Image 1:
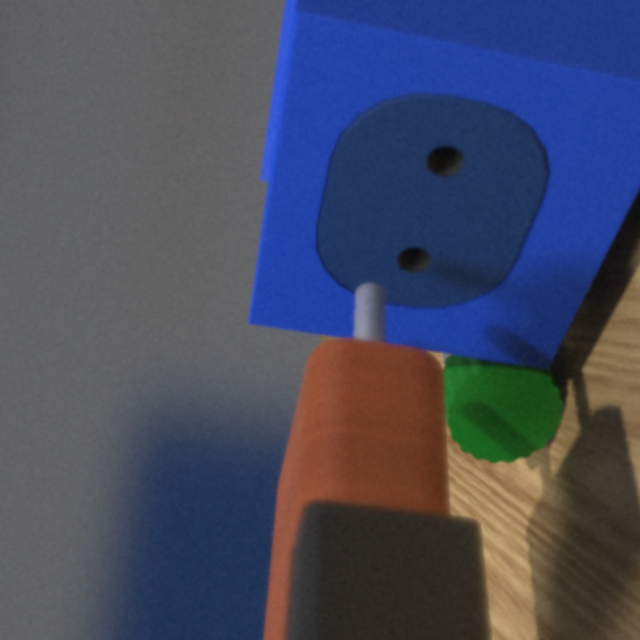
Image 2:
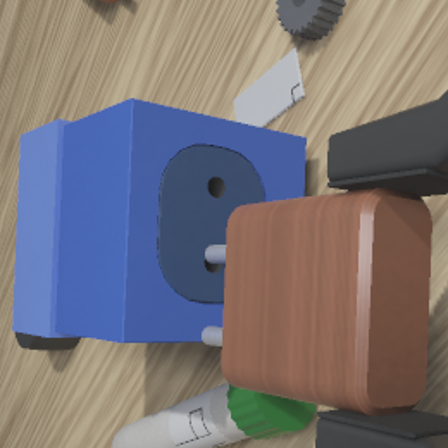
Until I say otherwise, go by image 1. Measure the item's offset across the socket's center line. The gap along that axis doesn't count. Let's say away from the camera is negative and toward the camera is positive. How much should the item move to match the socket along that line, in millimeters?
+16 mm

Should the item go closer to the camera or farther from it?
Closer

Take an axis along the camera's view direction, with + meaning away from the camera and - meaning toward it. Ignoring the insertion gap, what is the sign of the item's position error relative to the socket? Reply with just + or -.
+

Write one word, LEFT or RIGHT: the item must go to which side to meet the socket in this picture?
RIGHT

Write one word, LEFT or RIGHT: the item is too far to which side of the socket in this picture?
LEFT

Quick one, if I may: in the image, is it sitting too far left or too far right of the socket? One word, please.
left
